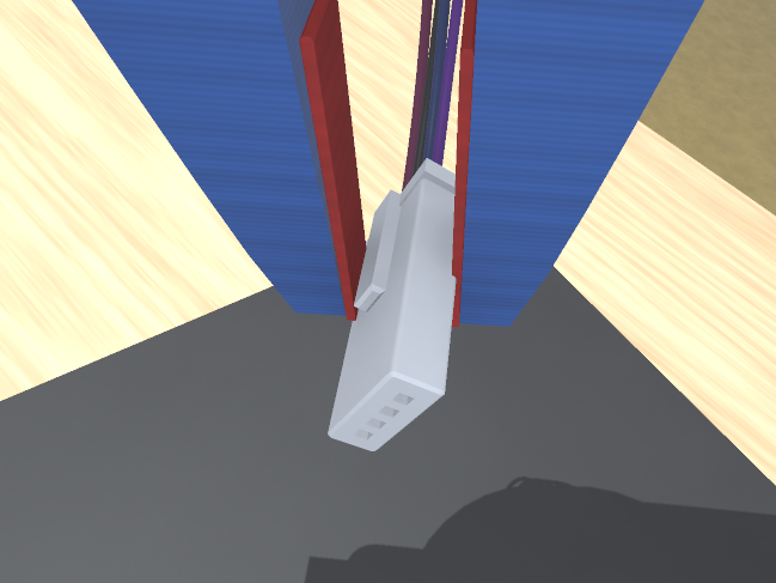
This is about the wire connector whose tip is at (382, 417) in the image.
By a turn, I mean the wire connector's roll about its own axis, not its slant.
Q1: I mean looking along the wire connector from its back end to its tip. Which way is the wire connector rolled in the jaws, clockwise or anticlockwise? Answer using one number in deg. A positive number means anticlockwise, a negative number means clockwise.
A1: +30
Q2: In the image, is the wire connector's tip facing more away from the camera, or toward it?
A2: toward
